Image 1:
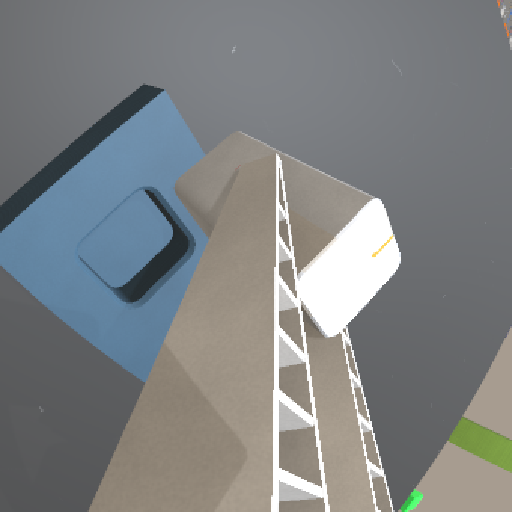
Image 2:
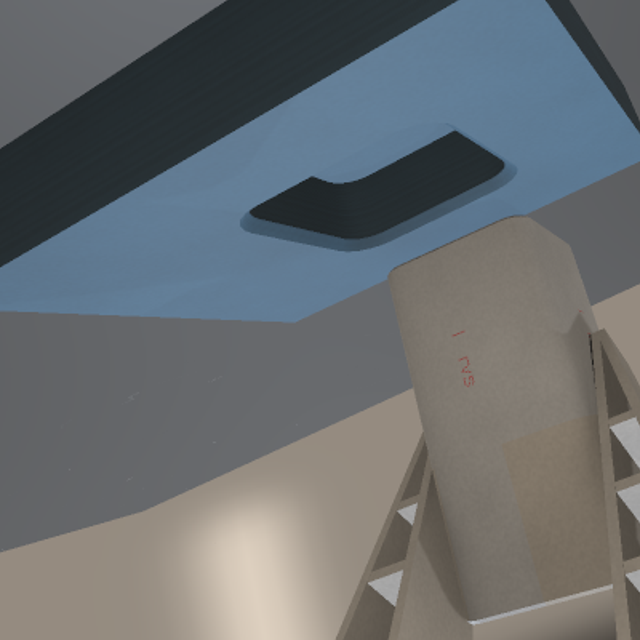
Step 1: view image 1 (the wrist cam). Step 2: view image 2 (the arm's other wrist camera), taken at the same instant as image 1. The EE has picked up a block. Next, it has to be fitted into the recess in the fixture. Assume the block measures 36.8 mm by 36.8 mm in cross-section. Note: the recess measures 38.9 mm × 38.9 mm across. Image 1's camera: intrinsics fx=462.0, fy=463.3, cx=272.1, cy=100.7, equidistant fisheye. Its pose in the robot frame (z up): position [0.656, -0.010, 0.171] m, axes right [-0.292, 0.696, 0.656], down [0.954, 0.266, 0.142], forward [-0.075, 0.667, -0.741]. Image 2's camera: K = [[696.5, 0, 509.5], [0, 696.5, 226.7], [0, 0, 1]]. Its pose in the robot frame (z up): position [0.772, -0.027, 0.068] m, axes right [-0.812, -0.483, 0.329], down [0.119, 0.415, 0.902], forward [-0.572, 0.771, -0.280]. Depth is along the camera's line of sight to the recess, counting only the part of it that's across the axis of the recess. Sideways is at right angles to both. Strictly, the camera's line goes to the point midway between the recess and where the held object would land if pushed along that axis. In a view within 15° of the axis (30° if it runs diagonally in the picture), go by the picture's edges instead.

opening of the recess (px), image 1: [138, 250]
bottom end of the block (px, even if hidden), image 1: [225, 187]
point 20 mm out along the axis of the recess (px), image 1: [162, 272]
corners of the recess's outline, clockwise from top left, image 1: [73, 253], [147, 184], [196, 247], [132, 310]
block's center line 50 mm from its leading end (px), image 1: [304, 240]
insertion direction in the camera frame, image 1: [-0.66, -0.14, 0.74]
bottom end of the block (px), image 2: [482, 259]
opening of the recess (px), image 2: [389, 197]
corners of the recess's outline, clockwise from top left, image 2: [235, 223], [427, 121], [517, 176], [363, 250]
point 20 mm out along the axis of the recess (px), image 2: [421, 296]
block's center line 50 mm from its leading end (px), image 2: [543, 468]
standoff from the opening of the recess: 0.65 cm
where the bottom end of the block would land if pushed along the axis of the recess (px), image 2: [474, 235]
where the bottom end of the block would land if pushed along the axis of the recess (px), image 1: [216, 182]
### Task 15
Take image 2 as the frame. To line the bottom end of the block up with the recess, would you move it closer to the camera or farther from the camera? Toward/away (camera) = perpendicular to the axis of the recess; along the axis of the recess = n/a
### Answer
closer
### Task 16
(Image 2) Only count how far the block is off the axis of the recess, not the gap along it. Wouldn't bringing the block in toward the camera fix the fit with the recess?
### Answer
Yes
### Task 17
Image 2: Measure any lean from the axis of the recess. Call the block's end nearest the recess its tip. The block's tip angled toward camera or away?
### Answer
away
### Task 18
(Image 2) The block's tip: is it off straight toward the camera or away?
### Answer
Away, by 5°.
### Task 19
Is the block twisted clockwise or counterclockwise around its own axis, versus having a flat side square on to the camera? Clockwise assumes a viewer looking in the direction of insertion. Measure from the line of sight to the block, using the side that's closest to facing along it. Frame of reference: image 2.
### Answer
counterclockwise
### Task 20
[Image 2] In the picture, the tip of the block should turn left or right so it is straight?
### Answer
left
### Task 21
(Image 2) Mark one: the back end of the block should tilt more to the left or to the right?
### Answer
right
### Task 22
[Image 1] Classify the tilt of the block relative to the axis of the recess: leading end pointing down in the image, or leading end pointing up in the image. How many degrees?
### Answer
up, 6°
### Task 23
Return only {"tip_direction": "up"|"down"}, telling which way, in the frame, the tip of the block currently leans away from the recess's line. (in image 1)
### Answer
{"tip_direction": "up"}
